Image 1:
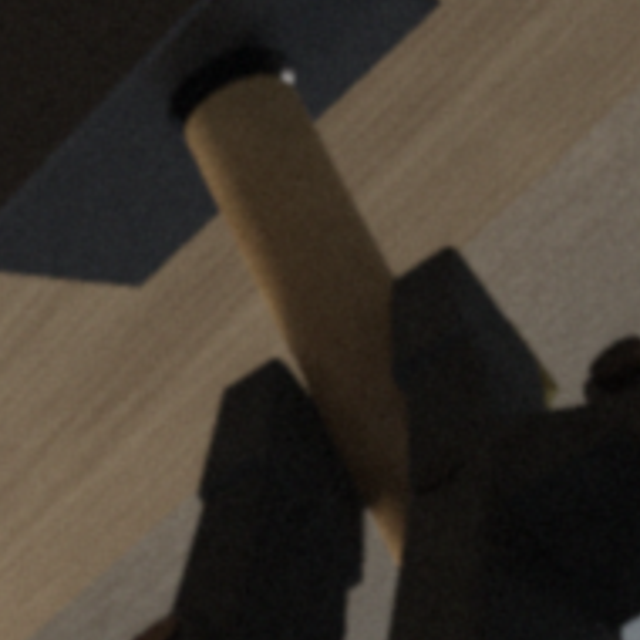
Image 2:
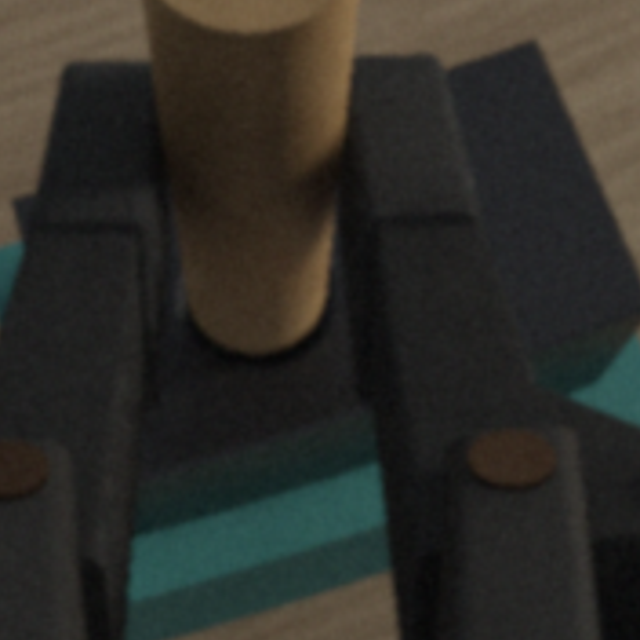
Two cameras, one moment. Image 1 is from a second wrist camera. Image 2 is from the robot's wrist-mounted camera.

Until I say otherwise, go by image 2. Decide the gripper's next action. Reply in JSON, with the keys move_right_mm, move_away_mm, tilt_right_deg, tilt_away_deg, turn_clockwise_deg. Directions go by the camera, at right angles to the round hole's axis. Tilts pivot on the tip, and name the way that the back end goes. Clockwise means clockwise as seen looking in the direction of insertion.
{"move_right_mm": -0.1, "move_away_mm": 0.0, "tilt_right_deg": 0, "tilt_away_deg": 0, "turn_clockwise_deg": 0}
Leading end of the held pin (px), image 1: (241, 115)
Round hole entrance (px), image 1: (230, 92)
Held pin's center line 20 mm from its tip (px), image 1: (312, 254)
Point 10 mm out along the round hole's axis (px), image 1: (264, 159)
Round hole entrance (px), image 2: (255, 295)
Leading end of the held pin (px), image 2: (256, 286)
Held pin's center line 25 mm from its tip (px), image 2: (254, 207)
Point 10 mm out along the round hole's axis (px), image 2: (255, 267)
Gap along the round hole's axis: 3 mm
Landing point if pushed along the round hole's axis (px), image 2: (256, 295)
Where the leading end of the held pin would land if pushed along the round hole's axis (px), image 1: (230, 92)
